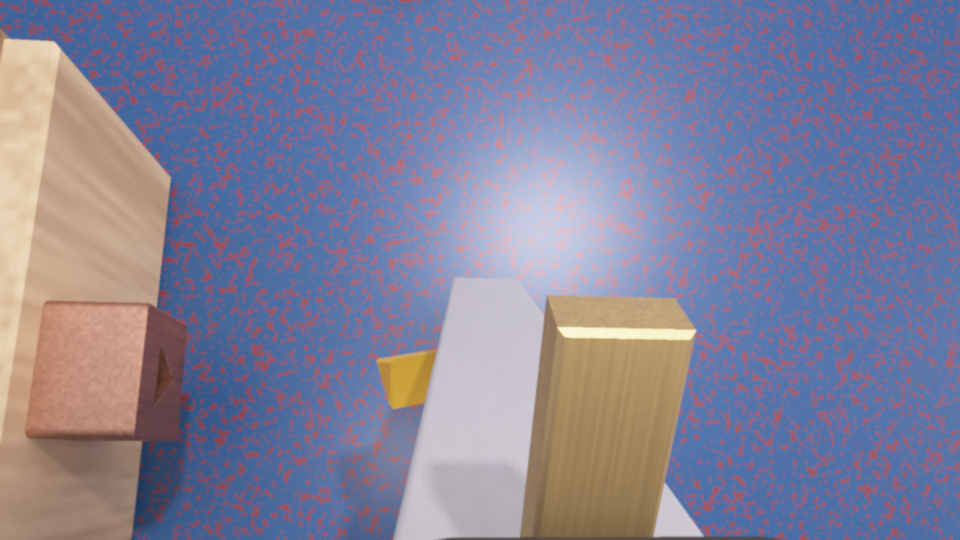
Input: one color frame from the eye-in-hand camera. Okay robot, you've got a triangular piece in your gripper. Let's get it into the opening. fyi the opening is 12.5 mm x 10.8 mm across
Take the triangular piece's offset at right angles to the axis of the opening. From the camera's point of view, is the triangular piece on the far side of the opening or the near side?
The near side
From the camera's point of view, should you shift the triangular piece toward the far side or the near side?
The far side
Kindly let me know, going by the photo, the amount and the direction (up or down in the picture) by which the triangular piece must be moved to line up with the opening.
Down, 0.6 mm
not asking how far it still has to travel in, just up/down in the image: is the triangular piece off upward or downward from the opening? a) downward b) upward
b
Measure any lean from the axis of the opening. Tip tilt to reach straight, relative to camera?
19° away from the camera.
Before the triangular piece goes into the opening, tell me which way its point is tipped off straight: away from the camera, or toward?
Toward
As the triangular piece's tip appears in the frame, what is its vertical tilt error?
Tip tilted down
